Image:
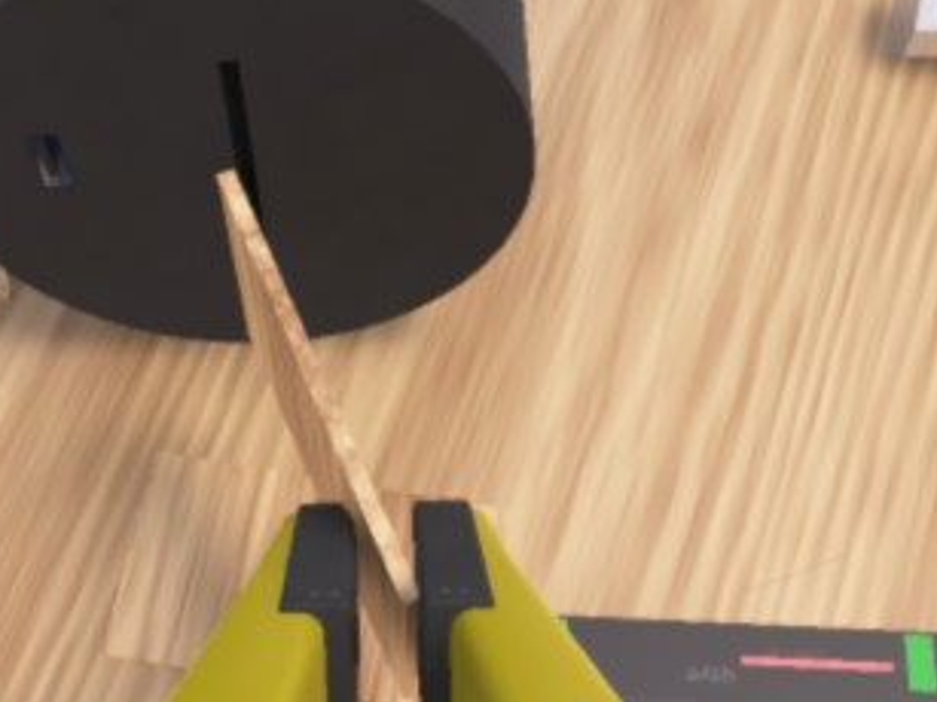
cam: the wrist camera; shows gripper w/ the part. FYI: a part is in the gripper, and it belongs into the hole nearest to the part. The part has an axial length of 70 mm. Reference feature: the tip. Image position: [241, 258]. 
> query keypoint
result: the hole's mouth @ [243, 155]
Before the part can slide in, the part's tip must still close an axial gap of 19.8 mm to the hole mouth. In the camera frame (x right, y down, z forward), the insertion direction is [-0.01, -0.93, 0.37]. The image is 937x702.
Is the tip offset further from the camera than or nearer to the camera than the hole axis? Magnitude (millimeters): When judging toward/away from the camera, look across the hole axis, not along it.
0 mm
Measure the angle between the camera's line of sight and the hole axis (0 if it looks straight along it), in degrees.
51 degrees
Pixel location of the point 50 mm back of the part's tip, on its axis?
[357, 530]
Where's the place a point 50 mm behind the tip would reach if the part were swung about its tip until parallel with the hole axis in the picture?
[235, 555]
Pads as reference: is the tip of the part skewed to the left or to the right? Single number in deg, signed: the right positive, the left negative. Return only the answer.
-21
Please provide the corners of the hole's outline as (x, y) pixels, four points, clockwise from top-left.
[217, 60], [238, 60], [265, 234], [248, 235]
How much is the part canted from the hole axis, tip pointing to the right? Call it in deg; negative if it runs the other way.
-20
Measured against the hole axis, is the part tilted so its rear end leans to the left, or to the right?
right
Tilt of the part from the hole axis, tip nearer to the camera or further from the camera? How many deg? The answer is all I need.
further, 3 degrees
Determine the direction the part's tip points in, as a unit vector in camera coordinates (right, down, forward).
[-0.36, -0.86, 0.36]
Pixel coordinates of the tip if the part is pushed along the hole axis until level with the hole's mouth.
[243, 155]
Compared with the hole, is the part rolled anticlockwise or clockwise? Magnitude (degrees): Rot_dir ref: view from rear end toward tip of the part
0 degrees
